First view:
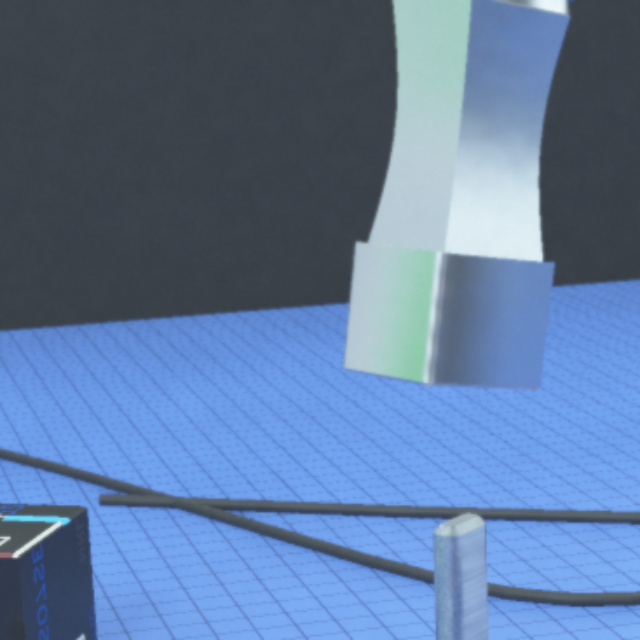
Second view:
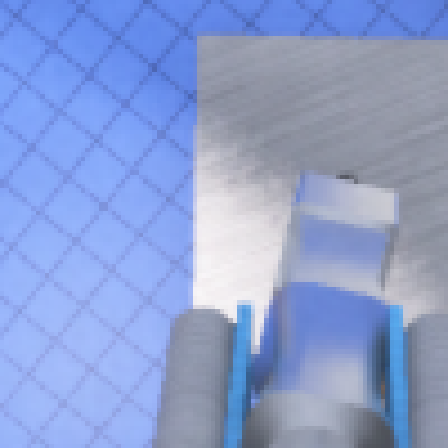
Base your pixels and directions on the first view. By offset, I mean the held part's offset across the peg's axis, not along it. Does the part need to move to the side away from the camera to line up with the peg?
Yes

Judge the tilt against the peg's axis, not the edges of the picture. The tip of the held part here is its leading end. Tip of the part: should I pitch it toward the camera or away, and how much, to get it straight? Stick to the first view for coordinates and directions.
Away, 7.6°

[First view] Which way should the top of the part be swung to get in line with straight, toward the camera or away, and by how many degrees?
Toward the camera, 7.6°

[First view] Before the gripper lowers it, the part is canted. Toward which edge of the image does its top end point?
Right

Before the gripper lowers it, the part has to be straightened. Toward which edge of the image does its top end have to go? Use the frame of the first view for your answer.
Left

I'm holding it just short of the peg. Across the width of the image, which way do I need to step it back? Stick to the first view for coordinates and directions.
To the right.

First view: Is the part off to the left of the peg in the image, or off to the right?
It's off to the left.
